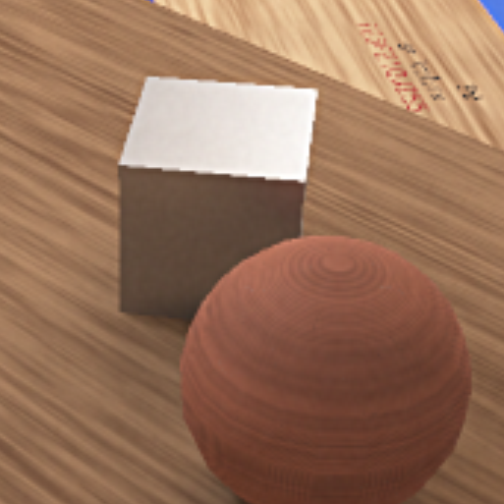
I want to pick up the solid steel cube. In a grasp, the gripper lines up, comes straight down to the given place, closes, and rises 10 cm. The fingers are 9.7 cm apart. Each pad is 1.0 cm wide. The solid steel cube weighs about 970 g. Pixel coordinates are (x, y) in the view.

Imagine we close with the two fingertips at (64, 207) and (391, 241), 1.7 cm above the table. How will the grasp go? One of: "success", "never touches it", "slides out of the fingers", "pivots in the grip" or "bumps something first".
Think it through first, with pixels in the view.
Way in: clear.
The fingers overlap it by 3.3 cm from their tips.
Width at the pads: 4.9 cm
Once gripped, the pads press on it head-on.
Weight: about 970 g
Center of mass: (217, 201), 0.1 cm horizontally from the middle of where it's gripped
The pads can hold that.
Answer: success
